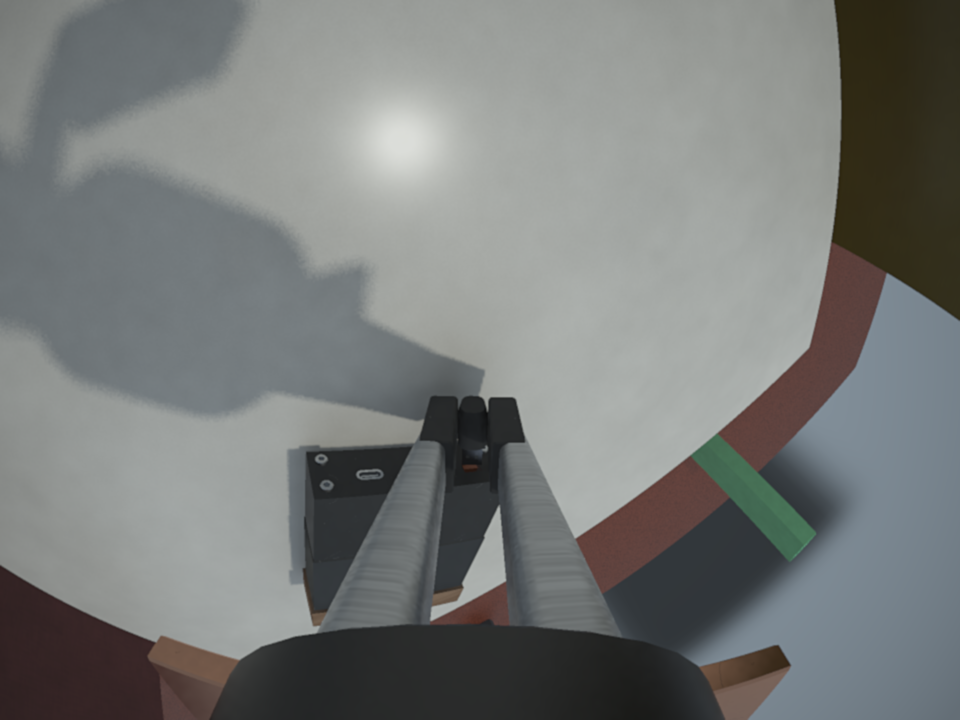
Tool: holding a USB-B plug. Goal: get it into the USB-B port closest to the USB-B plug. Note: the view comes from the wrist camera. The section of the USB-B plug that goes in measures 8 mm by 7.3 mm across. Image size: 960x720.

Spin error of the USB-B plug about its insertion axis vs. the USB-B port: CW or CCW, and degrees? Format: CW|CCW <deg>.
CW 23
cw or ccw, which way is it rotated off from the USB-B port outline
cw
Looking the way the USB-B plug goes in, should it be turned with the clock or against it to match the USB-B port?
Against it
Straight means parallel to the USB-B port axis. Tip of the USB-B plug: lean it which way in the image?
Left
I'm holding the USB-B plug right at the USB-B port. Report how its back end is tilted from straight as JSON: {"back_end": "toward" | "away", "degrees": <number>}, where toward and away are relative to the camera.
{"back_end": "toward", "degrees": 13}
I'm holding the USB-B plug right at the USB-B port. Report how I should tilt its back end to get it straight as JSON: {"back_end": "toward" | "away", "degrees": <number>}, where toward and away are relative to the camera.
{"back_end": "away", "degrees": 13}
